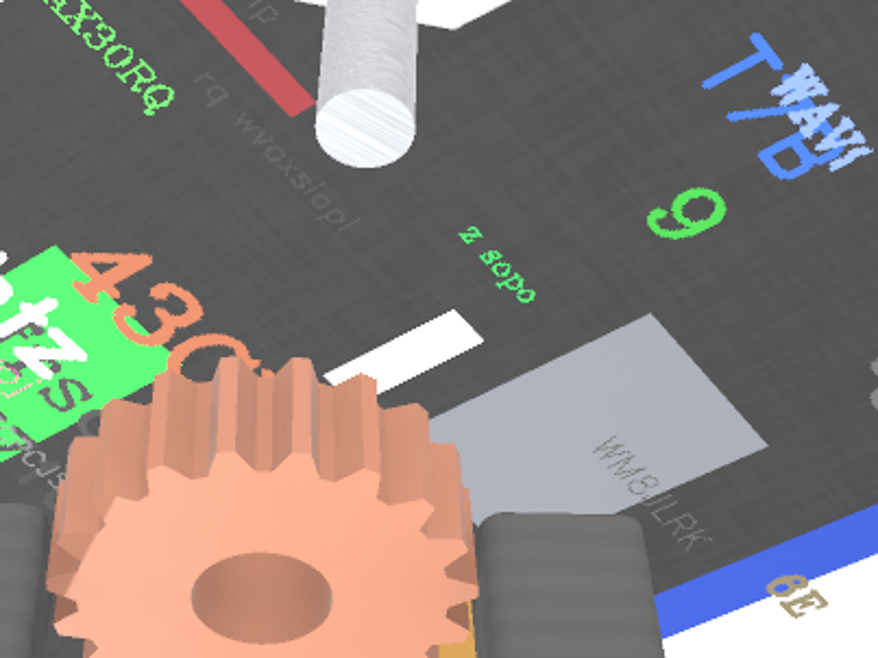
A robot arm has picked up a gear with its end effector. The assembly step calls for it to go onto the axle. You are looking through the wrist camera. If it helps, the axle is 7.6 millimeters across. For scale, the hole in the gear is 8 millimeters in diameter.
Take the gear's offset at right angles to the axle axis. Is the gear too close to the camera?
Yes.
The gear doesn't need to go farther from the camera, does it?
Yes, it does.
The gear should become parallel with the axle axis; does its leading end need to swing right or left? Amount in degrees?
right, 4°
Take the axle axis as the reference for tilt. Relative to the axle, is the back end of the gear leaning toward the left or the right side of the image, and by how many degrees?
Toward the right side, 4 degrees
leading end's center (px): [263, 502]
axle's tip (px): [365, 129]
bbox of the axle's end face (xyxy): [315, 89, 414, 167]
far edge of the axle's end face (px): [361, 167]
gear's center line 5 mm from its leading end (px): [262, 570]
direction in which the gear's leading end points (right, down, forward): [0.01, -0.59, 0.81]
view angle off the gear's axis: 49°
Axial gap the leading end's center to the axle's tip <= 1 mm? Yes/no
no
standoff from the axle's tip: 39.3 mm
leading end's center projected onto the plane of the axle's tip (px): [303, 103]
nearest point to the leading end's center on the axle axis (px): [342, 531]
